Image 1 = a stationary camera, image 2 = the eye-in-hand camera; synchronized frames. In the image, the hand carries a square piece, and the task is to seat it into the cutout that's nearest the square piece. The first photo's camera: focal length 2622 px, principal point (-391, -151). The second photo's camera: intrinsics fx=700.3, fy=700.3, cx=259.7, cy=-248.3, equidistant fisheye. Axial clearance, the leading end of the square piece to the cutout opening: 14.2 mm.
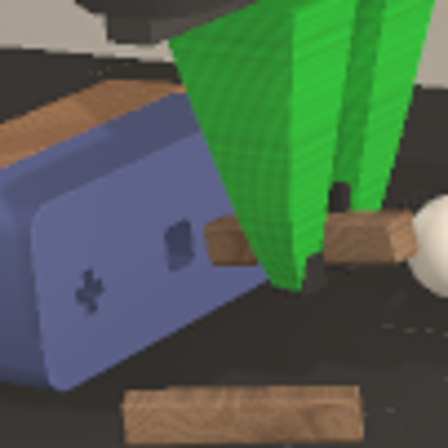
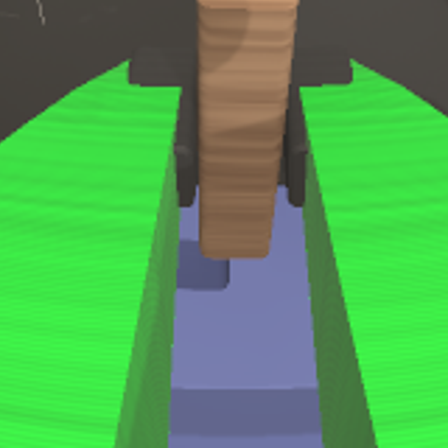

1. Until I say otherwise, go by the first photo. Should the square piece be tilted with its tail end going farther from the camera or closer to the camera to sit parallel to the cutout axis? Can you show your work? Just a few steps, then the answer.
If it were straight, the square piece would be seen about 58° from end-on
It's seen about 54° from end-on
Its tail end leans 58 - 54 = 4° closer to the camera, so its tip points farther from the camera
Final answer: farther
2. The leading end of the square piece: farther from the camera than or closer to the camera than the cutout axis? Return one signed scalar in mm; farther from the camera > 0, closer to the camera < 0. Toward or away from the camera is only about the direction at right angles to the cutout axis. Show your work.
The first photo: tip at (218, 240), cutout at (179, 245)
The second photo: tip at (234, 232), cutout at (194, 264)
Let g be the gap along the axis, d the offset away from the first photo's camera, and s the offset downward in the first photo
s ≈ -2.2 mm
In the first photo it looks 7.9 mm out along the axis: 0.84 g + 0.55 d = 7.9
In the second photo it looks 5.6 mm across the axis (right is positive): -0.9 d + 0.43 s = 5.6
Solving: g = 14.2 mm, d = -7.3 mm
Final answer: -7.3
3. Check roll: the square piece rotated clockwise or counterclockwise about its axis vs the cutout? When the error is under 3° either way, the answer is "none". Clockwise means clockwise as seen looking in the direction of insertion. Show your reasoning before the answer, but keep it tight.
Across its tip, its midline runs from (213, 219) to (222, 260)
Matched to the cutout, that would run from (213, 219) to (222, 260)
So it's rolled about 0°
Final answer: none
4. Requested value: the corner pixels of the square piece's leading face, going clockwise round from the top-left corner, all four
(201, 225), (225, 213), (234, 254), (210, 267)
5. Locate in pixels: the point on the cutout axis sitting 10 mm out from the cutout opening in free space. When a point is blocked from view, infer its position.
(218, 250)
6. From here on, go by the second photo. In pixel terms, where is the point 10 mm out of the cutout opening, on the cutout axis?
(192, 225)
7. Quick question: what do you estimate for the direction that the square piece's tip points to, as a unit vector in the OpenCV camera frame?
[-0.05, 0.95, 0.32]
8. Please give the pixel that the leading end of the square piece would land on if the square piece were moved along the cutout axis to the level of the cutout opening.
(234, 288)
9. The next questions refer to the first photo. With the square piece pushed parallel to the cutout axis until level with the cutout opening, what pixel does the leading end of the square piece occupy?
(162, 233)
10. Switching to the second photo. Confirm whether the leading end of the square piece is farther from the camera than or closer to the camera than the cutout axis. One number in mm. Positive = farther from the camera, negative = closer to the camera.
-4.9
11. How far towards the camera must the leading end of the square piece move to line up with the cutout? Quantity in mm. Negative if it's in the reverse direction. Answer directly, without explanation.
-4.9
